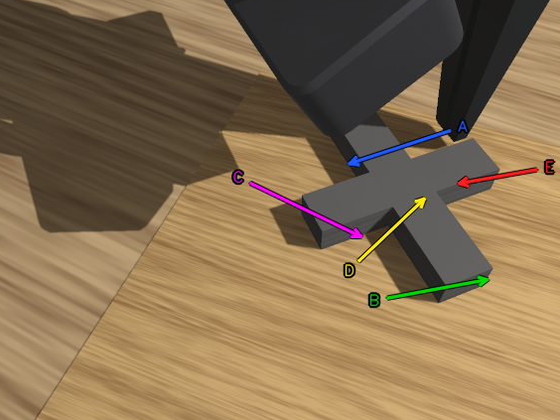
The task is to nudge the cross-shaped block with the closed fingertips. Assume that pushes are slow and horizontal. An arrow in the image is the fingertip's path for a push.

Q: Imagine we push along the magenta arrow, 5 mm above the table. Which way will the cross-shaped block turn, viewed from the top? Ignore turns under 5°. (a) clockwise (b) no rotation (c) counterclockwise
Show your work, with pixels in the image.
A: The push goes from (250, 183) to (360, 236).
In the image, it goes mostly right.
The center of mass is at (399, 191).
The push's line passes below the center of mass.
Pushing right, below the center of mass, turns it counterclockwise.
Answer: c
